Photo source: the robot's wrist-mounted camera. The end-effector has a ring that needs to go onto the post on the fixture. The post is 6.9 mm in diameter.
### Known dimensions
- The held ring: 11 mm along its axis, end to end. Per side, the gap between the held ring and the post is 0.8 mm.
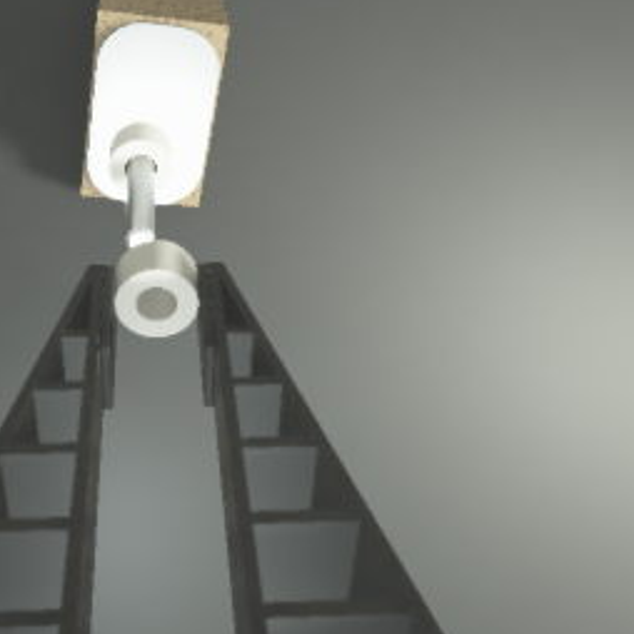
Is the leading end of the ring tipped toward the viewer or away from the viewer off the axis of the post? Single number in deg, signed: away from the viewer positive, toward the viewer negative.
1
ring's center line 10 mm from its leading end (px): (156, 300)
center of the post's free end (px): (140, 242)
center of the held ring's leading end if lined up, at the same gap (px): (139, 272)
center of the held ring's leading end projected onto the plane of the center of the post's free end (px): (156, 242)
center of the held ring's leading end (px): (156, 272)
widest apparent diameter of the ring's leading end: 78 px
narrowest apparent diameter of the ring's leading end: 64 px
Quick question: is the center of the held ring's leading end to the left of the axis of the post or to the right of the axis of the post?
right
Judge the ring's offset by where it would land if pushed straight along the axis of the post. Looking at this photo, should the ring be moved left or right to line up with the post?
It should be moved left.
